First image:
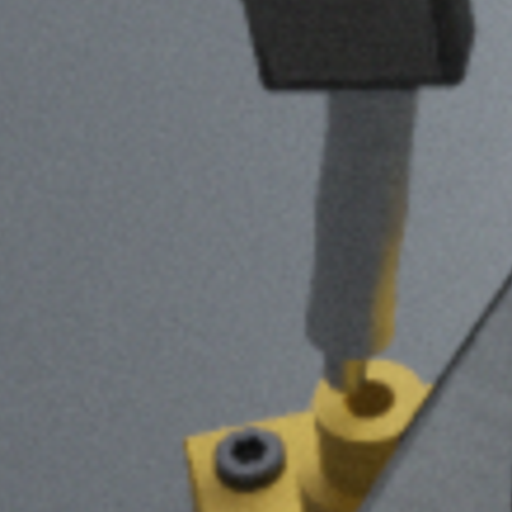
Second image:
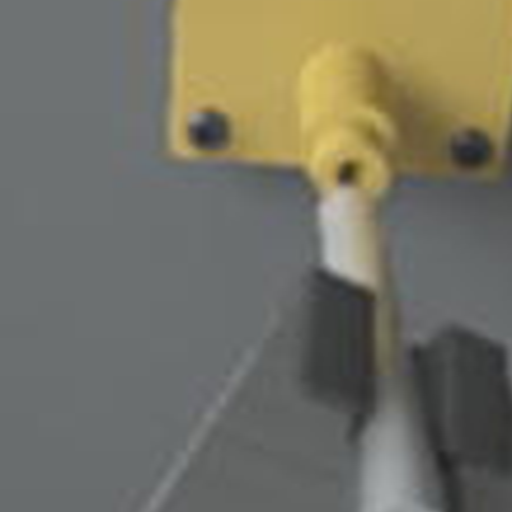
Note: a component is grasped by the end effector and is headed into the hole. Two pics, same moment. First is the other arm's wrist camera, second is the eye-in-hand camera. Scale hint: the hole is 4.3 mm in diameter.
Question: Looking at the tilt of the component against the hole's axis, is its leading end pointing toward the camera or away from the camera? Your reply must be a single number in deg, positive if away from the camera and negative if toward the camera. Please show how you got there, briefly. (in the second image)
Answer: If it were straight, the component would be seen about 32° from end-on
It's seen about 24° from end-on
Its back end leans 32 - 24 = 8° toward the camera, so its leading end points away from the camera
Answer: 8
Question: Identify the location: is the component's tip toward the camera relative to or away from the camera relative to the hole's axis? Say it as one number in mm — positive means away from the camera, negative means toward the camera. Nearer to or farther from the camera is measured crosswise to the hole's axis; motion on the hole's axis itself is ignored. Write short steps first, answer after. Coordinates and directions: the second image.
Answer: The second image: leading end at (345, 195), hole at (352, 175)
The first image: leading end at (344, 380), hole at (368, 399)
Let g be the gap along the axis, d the offset away from the second image's camera, and s the offset to the right in the second image
s ≈ -1.1 mm
In the second image it looks 2.5 mm out along the axis: 0.51 g + 0.86 d + 0.01 s = 2.5
In the first image it looks 1.7 mm out along the axis: 0.7 g - 0.23 d - 0.68 s = 1.7
Solving: g = 1.9 mm, d = 1.8 mm
Answer: 1.8
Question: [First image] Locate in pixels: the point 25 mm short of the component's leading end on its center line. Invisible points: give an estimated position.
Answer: (367, 150)
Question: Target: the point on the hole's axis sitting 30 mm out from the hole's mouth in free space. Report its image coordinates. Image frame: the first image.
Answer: (345, 124)
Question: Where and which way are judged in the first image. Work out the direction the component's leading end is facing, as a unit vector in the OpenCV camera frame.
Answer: [-0.12, 0.80, 0.58]
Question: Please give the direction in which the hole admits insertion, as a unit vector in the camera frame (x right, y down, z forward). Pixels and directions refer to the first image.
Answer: [0.01, 0.80, 0.60]
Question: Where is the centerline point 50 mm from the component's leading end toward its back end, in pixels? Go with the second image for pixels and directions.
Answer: (384, 413)
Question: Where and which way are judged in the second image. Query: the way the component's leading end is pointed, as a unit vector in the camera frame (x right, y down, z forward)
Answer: [-0.07, -0.37, 0.93]
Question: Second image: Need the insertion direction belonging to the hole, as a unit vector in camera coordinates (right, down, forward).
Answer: [-0.03, -0.50, 0.87]
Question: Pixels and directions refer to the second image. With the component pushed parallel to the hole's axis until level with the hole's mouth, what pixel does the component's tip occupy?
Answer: (345, 187)
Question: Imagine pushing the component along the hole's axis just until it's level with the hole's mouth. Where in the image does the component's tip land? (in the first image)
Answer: (345, 397)
